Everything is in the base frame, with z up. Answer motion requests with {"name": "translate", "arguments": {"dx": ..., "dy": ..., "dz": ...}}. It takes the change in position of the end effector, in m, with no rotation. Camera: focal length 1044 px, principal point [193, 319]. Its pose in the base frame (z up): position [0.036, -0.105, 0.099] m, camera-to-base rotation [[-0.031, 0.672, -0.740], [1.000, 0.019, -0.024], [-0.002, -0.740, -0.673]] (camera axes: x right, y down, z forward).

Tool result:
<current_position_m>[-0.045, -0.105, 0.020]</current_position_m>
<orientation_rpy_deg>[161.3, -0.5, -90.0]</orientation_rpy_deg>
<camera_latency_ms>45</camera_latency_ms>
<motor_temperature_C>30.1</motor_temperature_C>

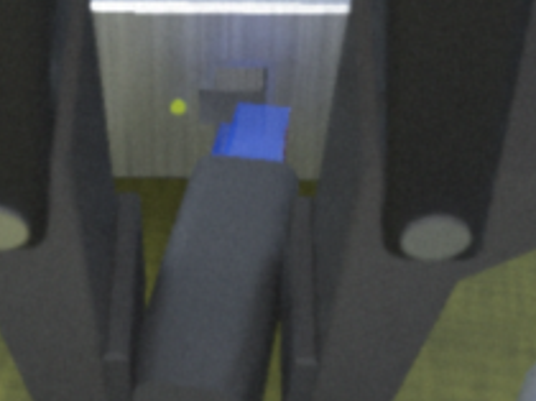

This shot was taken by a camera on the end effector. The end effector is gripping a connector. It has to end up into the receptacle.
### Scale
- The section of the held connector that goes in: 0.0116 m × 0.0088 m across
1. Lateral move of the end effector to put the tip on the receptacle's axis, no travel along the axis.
{"name": "translate", "arguments": {"dx": 0.000, "dy": -0.003, "dz": 0.001}}

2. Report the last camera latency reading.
45 ms

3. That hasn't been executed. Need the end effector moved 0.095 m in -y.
{"name": "translate", "arguments": {"dx": 0.000, "dy": -0.095, "dz": 0.000}}
